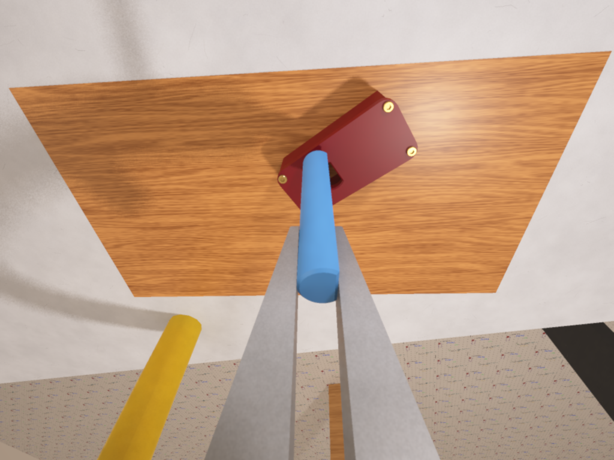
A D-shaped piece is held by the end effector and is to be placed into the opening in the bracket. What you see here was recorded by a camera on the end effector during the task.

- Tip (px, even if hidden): [317, 164]
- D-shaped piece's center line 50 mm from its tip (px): [319, 203]
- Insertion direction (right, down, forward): [0.04, -0.57, 0.82]
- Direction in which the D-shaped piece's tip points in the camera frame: [0.01, -0.62, 0.78]
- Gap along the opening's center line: 7.1 mm
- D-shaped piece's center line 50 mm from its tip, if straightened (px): [317, 197]
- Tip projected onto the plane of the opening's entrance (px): [317, 160]
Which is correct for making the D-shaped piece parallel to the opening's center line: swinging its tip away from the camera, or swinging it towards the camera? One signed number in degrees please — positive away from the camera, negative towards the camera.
4.0
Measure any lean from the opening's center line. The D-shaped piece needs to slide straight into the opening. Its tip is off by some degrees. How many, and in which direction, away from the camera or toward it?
4.0 degrees, toward the camera.
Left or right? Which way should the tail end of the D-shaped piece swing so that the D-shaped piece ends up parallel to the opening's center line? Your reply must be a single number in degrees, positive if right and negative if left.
-1.0
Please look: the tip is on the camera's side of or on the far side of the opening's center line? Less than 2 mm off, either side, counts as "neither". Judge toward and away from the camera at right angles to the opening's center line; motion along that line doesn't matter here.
Camera's side
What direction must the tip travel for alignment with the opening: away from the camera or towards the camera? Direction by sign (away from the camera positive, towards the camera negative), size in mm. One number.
13.0
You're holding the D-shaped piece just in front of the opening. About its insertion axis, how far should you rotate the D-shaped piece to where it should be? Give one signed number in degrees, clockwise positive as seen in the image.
-35.6°
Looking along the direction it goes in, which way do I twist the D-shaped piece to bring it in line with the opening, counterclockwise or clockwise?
Twist it 35.6° counterclockwise.
